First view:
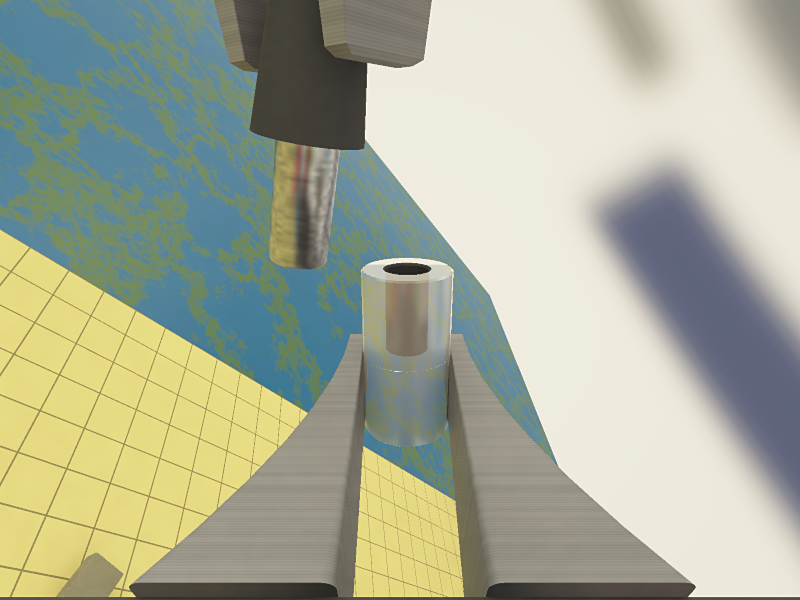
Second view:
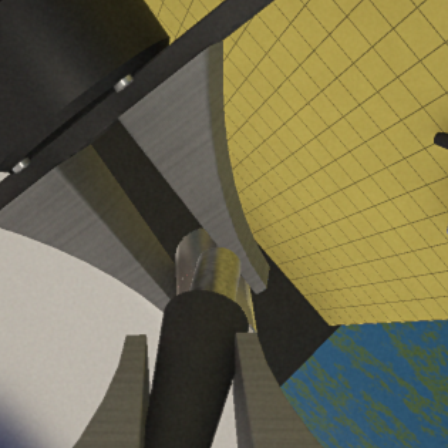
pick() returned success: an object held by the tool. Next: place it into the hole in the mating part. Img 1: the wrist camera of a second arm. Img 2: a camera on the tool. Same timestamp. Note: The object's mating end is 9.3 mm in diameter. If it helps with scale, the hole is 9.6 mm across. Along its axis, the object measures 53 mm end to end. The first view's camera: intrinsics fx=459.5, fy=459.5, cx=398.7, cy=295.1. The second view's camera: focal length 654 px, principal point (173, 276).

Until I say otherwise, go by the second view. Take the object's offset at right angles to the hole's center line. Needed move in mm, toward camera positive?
-30.6 mm
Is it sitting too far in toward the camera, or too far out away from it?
Too far in toward the camera
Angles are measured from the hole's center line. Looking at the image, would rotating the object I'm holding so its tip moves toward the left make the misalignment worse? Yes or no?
No
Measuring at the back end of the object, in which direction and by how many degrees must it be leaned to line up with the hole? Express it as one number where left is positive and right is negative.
-12°
